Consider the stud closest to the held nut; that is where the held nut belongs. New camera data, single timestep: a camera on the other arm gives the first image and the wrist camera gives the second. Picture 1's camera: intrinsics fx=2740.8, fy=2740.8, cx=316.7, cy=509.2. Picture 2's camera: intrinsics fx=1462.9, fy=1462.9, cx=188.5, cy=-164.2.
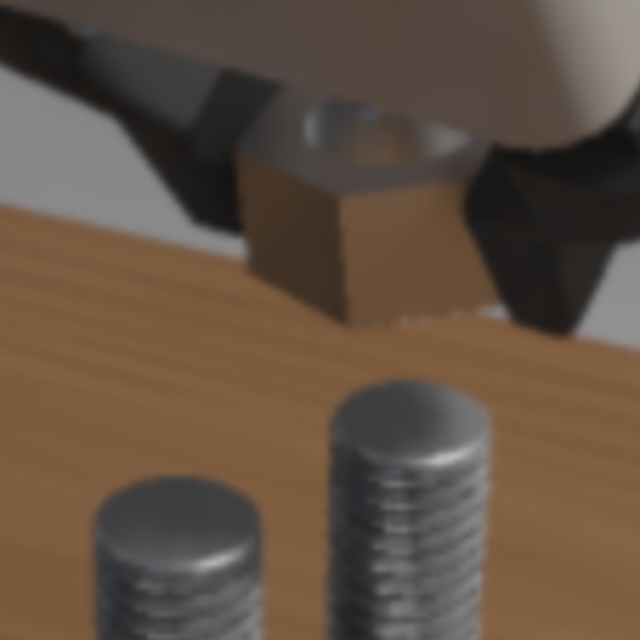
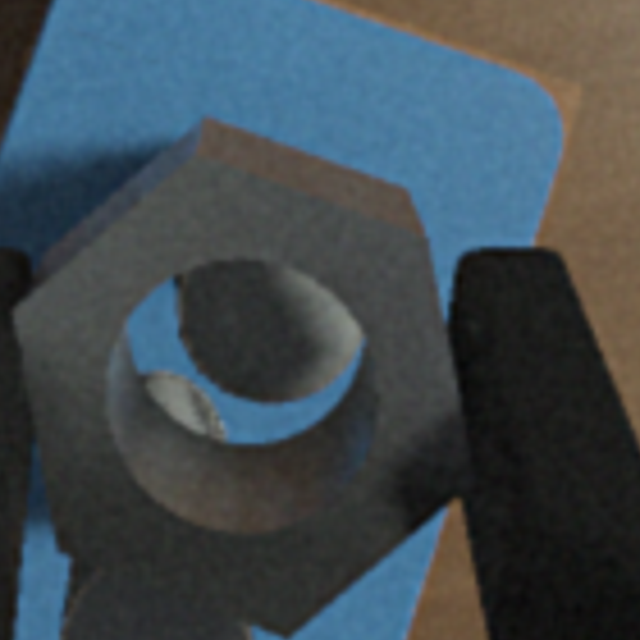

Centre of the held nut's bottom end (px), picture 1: (402, 252)
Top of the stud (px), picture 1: (411, 418)
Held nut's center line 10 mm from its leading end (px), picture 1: (397, 177)
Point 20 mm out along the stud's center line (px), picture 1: (418, 272)
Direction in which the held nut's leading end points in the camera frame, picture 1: [0.08, 0.82, 0.56]
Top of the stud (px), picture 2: (272, 307)
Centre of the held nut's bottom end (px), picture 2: (245, 324)
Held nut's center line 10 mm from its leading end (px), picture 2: (243, 364)
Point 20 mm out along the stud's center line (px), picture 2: (291, 362)
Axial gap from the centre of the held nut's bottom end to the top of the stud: 19.9 mm
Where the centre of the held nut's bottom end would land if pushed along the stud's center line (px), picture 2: (233, 275)
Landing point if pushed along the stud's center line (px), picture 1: (396, 397)
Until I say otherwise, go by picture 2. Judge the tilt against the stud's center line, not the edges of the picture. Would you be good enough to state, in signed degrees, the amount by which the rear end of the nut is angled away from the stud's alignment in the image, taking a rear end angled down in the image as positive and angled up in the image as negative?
+3.6°
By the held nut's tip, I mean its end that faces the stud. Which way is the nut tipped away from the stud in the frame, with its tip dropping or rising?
rising
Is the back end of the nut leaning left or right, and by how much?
Left, 4.4°
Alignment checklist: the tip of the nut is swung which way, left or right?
right
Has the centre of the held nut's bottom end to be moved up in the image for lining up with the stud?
No
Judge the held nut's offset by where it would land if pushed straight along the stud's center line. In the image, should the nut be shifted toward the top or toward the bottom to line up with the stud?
Toward the bottom
